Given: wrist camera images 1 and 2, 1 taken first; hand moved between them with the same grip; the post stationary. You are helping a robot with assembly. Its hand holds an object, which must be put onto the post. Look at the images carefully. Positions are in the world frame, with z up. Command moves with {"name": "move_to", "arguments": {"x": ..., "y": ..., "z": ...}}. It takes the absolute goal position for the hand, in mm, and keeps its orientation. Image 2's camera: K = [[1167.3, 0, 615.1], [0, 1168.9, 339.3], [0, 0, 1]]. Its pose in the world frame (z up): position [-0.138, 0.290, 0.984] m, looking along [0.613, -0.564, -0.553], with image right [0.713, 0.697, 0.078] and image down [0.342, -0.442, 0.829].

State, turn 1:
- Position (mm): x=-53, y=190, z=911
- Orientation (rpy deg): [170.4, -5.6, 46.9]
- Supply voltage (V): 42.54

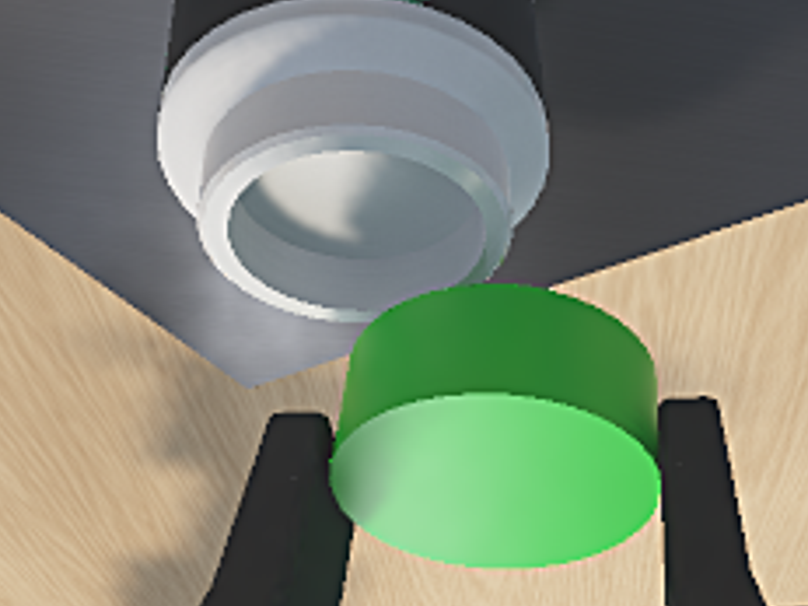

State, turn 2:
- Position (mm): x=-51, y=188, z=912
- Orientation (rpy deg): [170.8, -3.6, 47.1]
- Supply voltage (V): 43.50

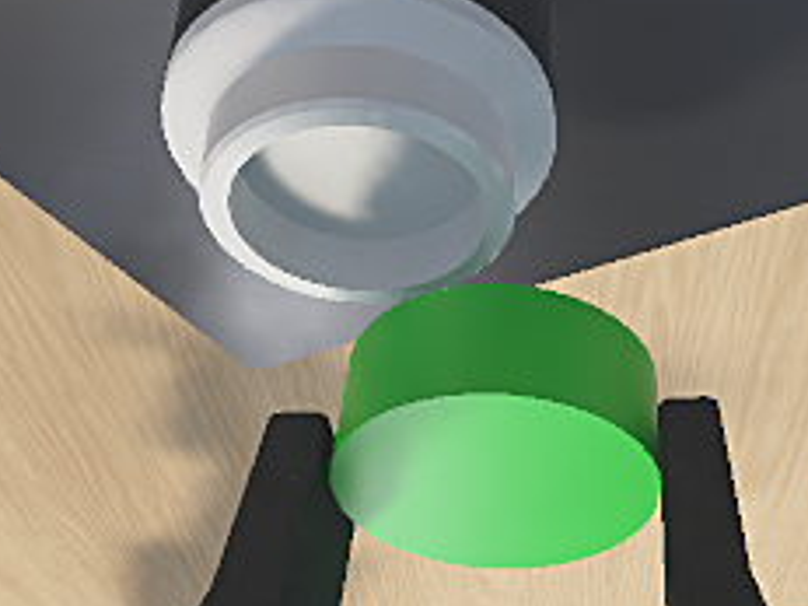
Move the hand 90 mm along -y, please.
{"name": "move_to", "arguments": {"x": -51, "y": 98, "z": 912}}
